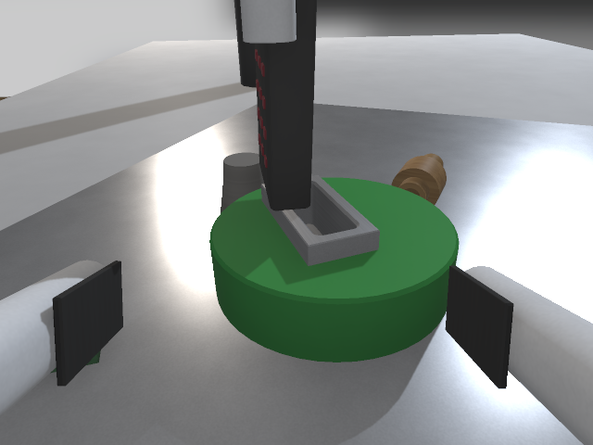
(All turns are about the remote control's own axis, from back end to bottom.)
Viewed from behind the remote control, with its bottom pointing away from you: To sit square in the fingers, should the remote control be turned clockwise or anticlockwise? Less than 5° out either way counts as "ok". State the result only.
clockwise
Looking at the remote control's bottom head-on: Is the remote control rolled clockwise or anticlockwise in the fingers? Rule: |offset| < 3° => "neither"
clockwise
